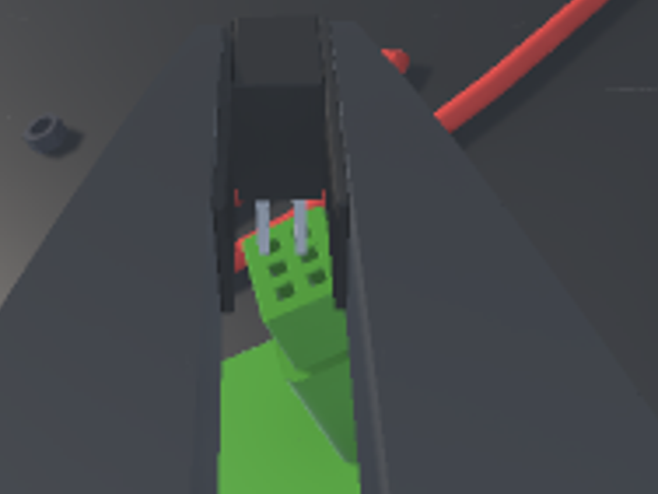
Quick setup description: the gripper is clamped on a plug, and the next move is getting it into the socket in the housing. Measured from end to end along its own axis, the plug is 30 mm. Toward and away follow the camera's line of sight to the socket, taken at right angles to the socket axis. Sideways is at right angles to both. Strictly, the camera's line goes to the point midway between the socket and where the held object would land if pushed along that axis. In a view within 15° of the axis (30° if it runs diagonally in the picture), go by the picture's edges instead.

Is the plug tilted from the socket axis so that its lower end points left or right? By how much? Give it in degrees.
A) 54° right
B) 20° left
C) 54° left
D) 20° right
B
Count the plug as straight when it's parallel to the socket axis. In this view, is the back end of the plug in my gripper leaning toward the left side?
No
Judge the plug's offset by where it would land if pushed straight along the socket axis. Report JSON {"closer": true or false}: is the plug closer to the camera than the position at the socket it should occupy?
{"closer": true}
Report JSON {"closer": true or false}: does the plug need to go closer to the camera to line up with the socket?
{"closer": false}
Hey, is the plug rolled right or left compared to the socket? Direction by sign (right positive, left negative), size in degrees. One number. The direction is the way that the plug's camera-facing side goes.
-11
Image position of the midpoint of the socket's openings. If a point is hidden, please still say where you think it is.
[293, 261]
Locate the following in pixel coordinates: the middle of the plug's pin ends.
[281, 225]
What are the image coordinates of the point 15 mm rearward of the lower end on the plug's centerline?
[279, 142]
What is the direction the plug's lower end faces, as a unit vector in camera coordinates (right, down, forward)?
[0.01, 0.87, 0.49]
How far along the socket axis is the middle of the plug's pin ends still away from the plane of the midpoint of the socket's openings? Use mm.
9 mm
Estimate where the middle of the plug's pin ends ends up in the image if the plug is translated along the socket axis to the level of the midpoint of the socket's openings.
[303, 264]
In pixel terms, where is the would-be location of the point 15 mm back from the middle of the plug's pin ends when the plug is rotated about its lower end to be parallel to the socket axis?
[240, 152]
